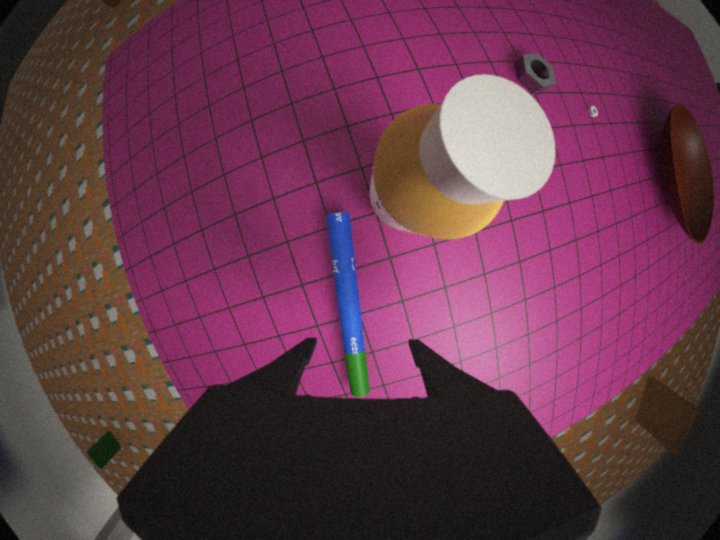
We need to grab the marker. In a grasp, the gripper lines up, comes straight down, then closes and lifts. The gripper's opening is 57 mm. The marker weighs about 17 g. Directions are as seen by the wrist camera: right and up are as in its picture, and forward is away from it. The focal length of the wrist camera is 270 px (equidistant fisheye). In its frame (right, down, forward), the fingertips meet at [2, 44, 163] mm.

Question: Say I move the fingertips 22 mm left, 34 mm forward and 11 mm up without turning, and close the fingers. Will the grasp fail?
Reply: No.

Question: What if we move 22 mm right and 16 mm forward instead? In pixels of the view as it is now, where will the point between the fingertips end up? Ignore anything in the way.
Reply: [395, 335]

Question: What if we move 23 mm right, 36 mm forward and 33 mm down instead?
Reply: [391, 369]

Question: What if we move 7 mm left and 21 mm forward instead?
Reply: [351, 333]

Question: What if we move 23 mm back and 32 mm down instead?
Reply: [363, 404]

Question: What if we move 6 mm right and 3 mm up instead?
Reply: [372, 337]

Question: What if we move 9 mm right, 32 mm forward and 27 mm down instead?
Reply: [374, 364]

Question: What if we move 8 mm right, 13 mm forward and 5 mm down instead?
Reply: [374, 343]
